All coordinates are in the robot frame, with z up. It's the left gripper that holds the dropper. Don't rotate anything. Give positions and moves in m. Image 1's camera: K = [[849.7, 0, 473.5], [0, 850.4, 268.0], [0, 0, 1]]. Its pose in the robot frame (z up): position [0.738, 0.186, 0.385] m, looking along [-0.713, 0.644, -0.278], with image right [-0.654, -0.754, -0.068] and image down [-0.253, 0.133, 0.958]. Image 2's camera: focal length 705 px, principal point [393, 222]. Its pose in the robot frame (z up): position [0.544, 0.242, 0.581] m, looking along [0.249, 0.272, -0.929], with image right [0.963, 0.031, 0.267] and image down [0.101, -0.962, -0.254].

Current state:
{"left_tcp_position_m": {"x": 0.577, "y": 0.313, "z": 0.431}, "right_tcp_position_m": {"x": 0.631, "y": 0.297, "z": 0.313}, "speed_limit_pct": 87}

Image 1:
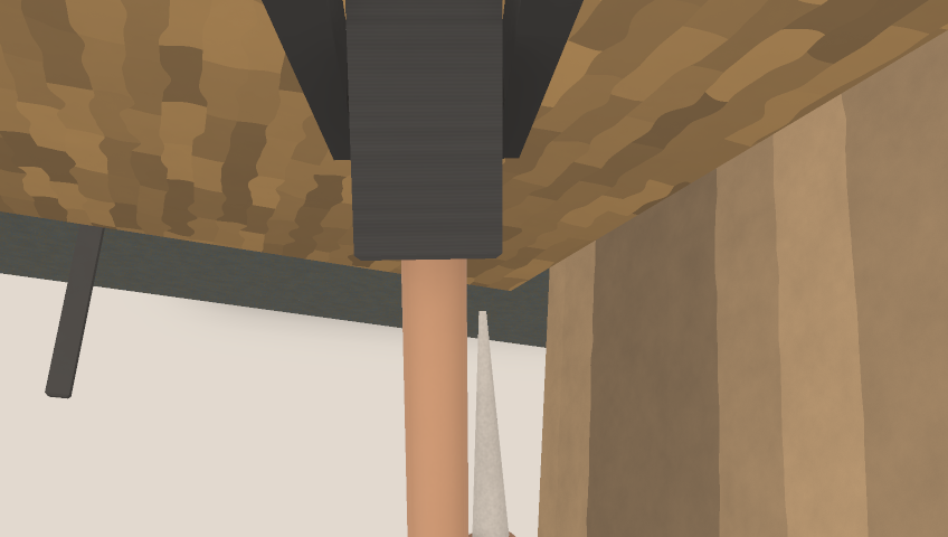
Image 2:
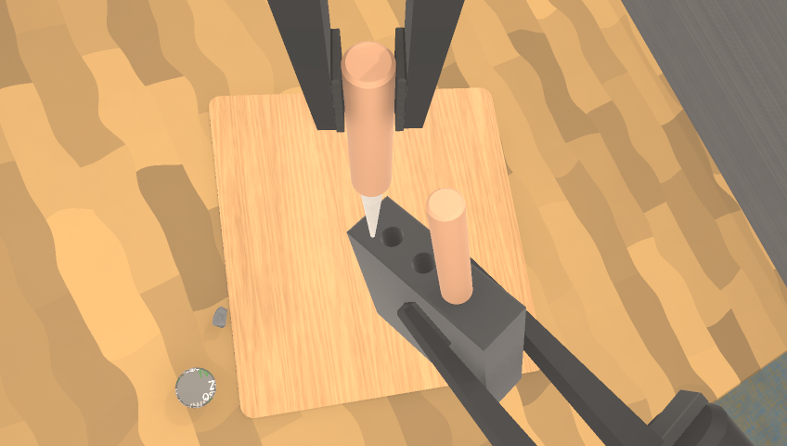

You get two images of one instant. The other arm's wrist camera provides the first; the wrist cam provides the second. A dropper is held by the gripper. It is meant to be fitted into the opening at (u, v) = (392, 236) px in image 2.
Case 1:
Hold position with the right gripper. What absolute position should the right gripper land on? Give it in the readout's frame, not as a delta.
{"x": 0.631, "y": 0.297, "z": 0.313}
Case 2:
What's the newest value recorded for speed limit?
87%
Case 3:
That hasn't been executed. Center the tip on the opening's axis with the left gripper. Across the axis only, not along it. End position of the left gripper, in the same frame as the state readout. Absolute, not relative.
{"x": 0.581, "y": 0.324, "z": 0.430}
